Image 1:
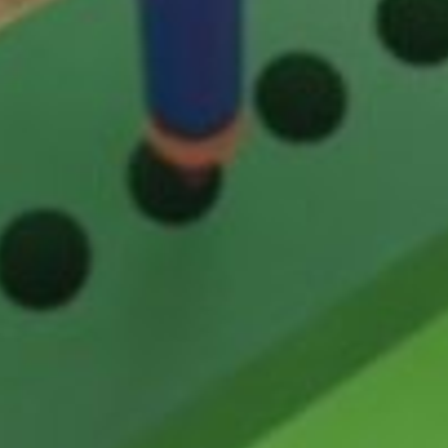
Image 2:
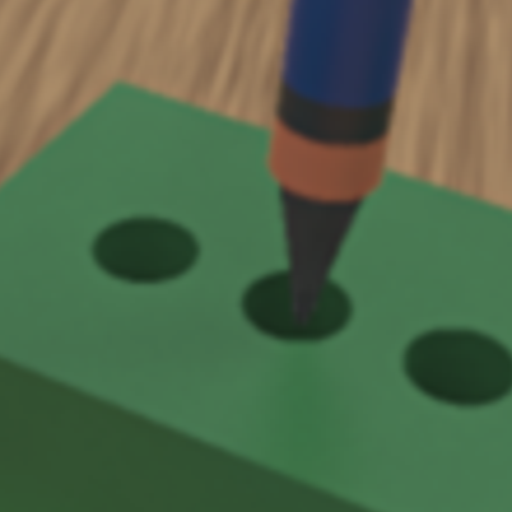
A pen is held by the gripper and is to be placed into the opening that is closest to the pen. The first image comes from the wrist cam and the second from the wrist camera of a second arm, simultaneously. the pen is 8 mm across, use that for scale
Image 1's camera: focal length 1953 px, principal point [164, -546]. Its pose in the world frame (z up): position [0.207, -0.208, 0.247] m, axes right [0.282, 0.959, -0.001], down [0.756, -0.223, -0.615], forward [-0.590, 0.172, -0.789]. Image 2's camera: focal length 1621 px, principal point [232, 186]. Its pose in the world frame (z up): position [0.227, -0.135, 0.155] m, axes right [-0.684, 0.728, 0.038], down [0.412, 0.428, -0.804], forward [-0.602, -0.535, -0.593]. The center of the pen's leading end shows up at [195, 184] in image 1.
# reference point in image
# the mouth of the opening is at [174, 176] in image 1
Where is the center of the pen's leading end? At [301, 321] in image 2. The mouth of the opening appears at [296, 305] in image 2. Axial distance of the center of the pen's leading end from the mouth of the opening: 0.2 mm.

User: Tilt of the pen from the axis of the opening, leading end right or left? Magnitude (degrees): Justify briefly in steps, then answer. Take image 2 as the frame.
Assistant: Leading end at [301, 321]
20 mm back along its center line: [338, 83]
If it were straight, that would be at [320, 92]
The difference has a component of 18.2 px right
At about 15.09 px/mm, that's 18.2 / 15.09 = 1.2 mm
Its back end leans asin(1.2 / 20) = 3° that way, so its leading end points left
Answer: left, 3°
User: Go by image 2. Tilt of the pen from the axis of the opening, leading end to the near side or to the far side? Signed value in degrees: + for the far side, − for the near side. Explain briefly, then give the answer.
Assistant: Leading end at [301, 321]
20 mm back along its center line: [338, 83]
If it were straight, that would be at [320, 92]
The difference has a component of 11.5 px to the far side
At about 8.15 px/mm, that's 11.5 / 8.15 = 1.4 mm
Its back end leans asin(1.4 / 20) = 4° that way, so its leading end points to the near side
Answer: -4
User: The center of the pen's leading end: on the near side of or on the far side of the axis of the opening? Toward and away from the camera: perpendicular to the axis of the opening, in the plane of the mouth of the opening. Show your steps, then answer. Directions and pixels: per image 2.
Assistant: Image 2: leading end at [301, 321], opening at [296, 305]
Image 1: leading end at [195, 184], opening at [174, 176]
Let g be the gap along the axis, d the offset away from image 2's camera, and s the offset to the right in image 2
s ≈ 0.4 mm
In image 2 it looks -1.1 mm out along the axis: 0.76 g + 0.65 d = -1.1
In image 1 it looks 1.8 mm across the axis (right is positive): -0.82 d + 0.57 s = 1.8
Solving: g = 0.2 mm, d = -1.9 mm
Answer: near side
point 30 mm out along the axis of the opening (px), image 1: [175, 44]
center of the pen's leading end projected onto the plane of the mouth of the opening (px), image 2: [300, 322]
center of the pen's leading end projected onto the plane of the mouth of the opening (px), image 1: [195, 185]
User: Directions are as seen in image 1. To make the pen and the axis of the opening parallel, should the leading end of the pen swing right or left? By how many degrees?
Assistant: left, 1°
